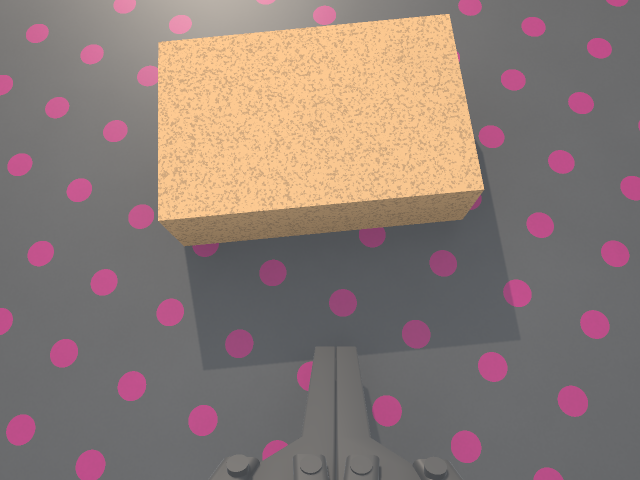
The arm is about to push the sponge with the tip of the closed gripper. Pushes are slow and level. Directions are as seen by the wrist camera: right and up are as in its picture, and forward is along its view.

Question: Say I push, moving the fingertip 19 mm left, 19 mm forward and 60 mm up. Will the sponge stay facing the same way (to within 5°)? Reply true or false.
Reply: false

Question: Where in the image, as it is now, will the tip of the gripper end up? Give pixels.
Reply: (276, 166)

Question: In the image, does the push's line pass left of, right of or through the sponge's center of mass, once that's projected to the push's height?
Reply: Left of it

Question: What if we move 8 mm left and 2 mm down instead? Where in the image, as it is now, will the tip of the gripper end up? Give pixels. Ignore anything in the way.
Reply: (307, 369)

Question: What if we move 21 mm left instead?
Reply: (262, 361)

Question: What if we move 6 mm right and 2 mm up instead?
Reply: (356, 354)
